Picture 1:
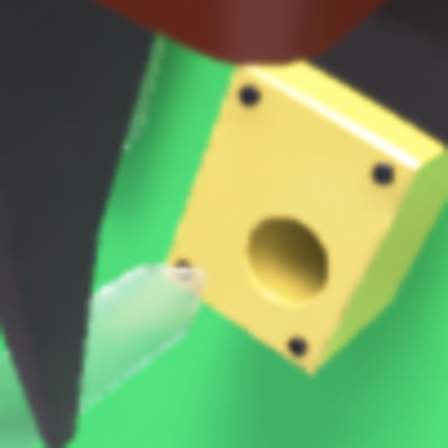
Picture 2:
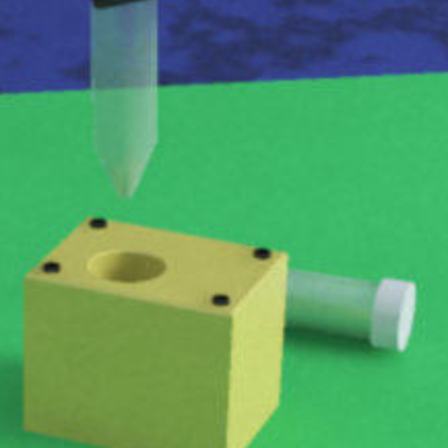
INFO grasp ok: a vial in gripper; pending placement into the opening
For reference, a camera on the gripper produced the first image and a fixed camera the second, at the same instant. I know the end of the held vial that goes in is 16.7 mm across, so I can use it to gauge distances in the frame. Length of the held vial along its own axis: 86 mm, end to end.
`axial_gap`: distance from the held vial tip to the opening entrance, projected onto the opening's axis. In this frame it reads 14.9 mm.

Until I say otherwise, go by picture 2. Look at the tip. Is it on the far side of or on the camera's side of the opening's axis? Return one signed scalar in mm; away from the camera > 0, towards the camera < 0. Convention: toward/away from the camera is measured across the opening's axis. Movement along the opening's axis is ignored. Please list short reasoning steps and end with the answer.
Picture 2: tip at (124, 195), opening at (126, 265)
Picture 1: tip at (199, 276), opening at (286, 261)
Let g be the gap along the axis, d the offset away from picture 2's camera, and s the offset to the right in picture 2
s ≈ -1.2 mm
In picture 2 it looks 18.8 mm out along the axis: 0.91 g + 0.41 d = 18.8
In picture 1 it looks -7.9 mm across the axis (down is positive): -0.68 d - 0.73 s = -7.9
Solving: g = 14.8 mm, d = 12.9 mm
Answer: 12.9
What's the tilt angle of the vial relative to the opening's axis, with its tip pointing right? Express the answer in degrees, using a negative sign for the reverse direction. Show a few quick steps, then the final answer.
Tip at (124, 195)
50 mm back along its center line: (123, 14)
If it were straight, that would be at (129, 15)
The difference has a component of 5.7 px left
At about 3.87 px/mm, that's 5.7 / 3.87 = 1.5 mm
Its rear end leans asin(1.5 / 50) = 2° that way, so its tip points right
Answer: 2
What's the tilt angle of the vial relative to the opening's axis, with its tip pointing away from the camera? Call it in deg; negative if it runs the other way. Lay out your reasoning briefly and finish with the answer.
If it were straight, the vial would be seen about 67° from end-on
It's seen about 68° from end-on
Its rear end leans 68 - 67 = 1° away from the camera, so its tip points towards the camera
Answer: -1
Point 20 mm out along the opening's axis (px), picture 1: (239, 293)
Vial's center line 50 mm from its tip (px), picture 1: (44, 381)
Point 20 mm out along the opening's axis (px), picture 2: (128, 196)
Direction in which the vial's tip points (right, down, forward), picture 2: [0.01, 0.88, 0.48]
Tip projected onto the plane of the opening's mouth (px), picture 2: (123, 246)
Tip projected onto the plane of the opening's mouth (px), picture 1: (234, 253)
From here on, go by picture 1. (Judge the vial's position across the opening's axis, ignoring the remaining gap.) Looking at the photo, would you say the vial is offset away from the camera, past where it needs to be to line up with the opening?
Yes
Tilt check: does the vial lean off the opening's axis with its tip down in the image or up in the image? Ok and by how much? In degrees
0°
